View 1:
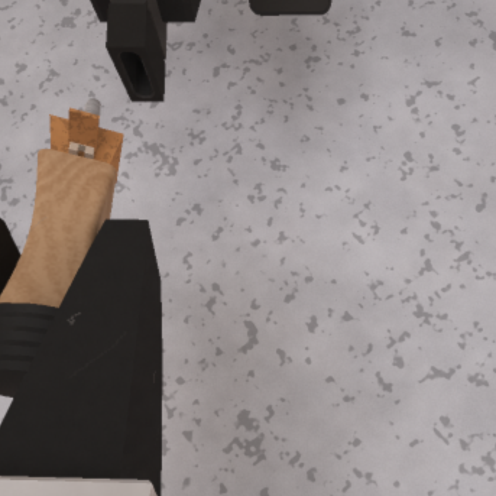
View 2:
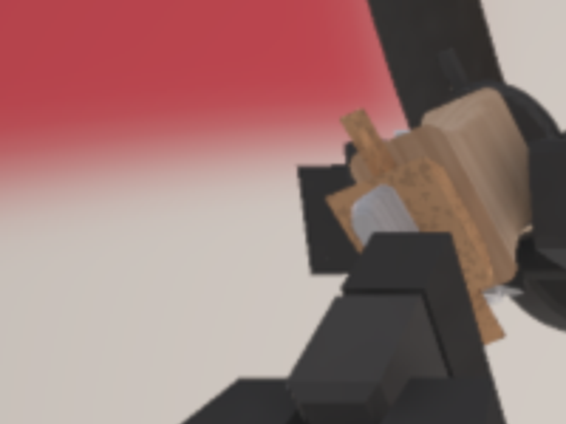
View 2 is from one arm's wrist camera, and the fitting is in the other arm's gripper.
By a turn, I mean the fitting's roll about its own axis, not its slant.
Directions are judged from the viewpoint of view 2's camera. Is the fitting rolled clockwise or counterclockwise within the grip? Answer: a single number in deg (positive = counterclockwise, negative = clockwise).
20.3
